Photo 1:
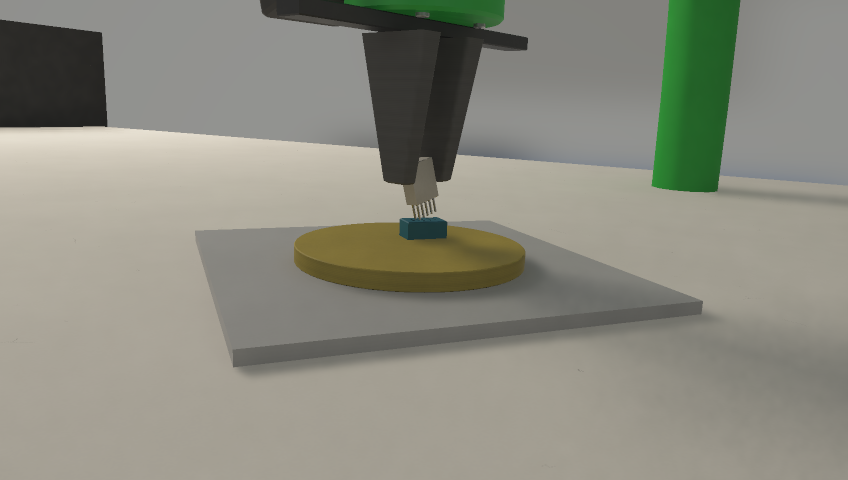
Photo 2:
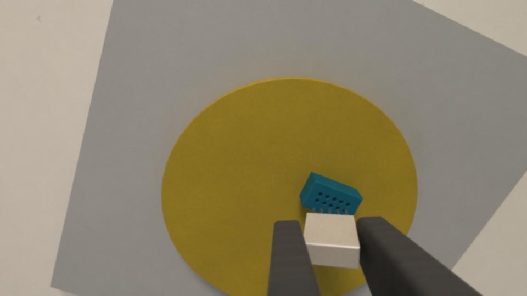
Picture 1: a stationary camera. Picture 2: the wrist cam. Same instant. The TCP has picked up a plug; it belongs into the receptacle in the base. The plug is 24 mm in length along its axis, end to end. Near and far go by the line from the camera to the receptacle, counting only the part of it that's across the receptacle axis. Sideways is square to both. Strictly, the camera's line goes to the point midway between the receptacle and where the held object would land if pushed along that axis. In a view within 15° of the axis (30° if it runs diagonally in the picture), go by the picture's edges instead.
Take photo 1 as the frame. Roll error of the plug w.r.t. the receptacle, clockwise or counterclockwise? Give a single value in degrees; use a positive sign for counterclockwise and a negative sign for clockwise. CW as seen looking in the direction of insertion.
+25.4

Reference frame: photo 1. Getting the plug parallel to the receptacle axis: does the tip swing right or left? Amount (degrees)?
12.3° left

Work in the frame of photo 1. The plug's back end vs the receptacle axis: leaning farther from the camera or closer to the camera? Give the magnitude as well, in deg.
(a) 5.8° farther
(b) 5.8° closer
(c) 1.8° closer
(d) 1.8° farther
b

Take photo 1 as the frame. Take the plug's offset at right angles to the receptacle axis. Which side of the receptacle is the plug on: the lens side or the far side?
the lens side
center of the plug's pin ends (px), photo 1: (425, 215)
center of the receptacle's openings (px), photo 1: (423, 219)
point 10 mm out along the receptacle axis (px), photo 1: (424, 196)
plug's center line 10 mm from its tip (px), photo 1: (421, 192)
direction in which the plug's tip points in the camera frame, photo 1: [0.18, 0.94, 0.30]
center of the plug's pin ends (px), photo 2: (329, 213)
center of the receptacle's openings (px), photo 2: (332, 202)
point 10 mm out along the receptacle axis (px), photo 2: (340, 219)
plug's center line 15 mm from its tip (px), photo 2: (330, 237)
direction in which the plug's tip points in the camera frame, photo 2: [0.22, -0.22, 0.95]
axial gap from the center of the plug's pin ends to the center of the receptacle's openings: 2 mm
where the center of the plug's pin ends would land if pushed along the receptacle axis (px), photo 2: (327, 209)
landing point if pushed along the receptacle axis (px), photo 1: (425, 220)
